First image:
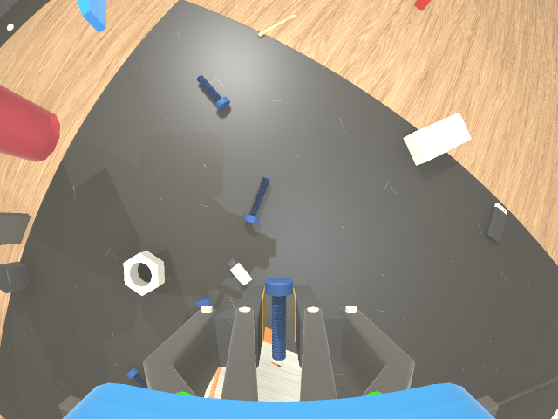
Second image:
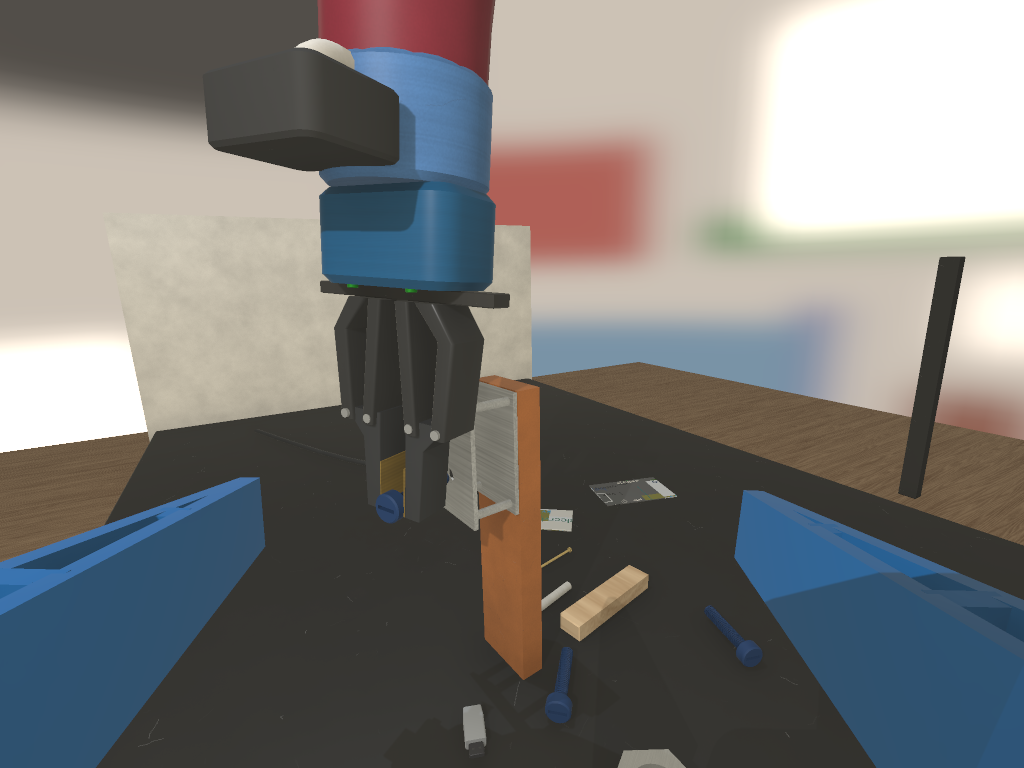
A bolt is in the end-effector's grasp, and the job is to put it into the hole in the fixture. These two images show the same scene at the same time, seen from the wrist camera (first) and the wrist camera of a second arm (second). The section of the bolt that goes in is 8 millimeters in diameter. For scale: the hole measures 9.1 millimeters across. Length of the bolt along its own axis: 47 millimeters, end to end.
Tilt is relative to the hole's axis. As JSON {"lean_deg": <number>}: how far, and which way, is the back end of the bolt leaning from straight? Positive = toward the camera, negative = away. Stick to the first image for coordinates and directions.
{"lean_deg": 9}
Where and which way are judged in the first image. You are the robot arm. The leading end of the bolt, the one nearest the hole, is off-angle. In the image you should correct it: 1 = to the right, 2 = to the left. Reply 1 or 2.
2
